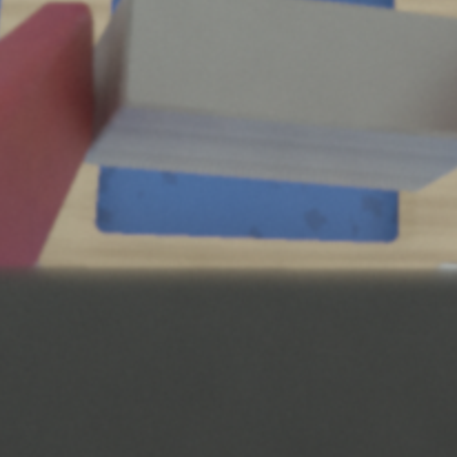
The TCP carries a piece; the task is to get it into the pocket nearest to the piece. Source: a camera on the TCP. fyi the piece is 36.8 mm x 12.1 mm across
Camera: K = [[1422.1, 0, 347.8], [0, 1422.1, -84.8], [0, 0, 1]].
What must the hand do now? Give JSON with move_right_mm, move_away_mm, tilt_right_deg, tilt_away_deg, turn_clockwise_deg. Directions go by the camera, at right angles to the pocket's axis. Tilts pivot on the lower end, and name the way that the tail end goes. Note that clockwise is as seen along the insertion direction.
{"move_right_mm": 1.4, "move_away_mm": 2.1, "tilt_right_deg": -10, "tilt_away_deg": -1, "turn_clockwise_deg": 0}
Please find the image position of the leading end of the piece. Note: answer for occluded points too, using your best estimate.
(258, 123)
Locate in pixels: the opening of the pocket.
(251, 183)
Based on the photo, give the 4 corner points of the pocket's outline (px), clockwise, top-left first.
(101, 125), (399, 138), (401, 242), (93, 231)
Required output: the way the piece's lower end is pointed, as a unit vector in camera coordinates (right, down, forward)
[-0.32, 0.38, 0.87]
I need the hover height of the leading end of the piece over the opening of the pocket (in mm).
31 mm
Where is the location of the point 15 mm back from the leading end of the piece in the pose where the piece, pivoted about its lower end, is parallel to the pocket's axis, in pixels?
(273, 76)
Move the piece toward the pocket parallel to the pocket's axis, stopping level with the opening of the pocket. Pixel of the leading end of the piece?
(235, 195)
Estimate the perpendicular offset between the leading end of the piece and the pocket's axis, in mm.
3 mm
